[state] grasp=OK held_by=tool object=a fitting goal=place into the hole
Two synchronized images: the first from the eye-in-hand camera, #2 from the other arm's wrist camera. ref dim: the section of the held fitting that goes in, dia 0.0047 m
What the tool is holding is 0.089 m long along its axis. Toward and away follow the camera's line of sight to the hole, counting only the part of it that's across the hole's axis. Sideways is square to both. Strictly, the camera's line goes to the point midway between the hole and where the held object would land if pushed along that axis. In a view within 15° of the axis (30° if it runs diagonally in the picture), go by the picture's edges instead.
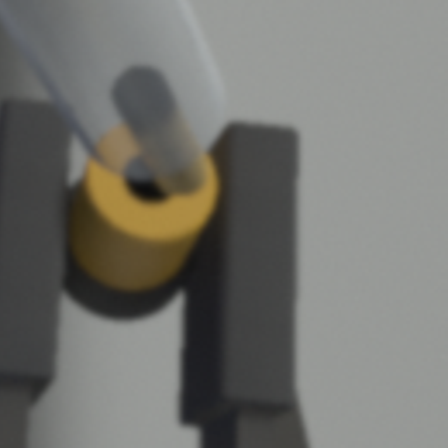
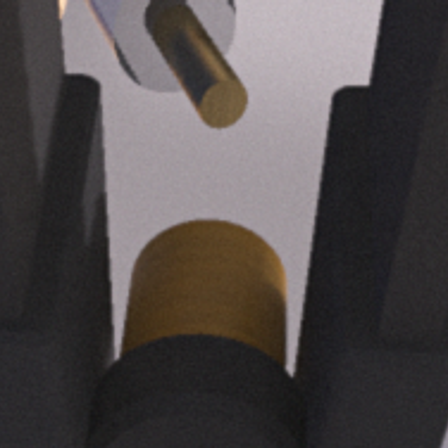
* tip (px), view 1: (183, 173)
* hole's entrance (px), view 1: (150, 178)
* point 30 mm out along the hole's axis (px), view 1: (204, 51)
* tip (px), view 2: (224, 104)
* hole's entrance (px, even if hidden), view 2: (208, 285)
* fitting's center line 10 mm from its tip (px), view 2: (190, 53)
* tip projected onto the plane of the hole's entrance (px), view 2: (215, 218)
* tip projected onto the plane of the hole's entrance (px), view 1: (151, 239)
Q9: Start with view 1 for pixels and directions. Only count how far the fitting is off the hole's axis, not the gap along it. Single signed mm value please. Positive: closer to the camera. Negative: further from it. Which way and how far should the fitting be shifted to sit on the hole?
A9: -5.8
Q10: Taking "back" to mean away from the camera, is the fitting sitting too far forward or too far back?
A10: too far forward
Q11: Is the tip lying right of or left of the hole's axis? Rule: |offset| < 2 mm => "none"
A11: right
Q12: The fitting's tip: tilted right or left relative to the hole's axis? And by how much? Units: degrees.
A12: 19 degrees right
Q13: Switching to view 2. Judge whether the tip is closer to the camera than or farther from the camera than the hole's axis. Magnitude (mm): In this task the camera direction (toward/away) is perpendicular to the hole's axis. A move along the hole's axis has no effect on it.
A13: 6.3 mm closer
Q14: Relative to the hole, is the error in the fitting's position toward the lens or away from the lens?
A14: Toward the lens
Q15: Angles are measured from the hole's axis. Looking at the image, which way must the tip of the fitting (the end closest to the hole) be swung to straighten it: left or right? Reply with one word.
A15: left
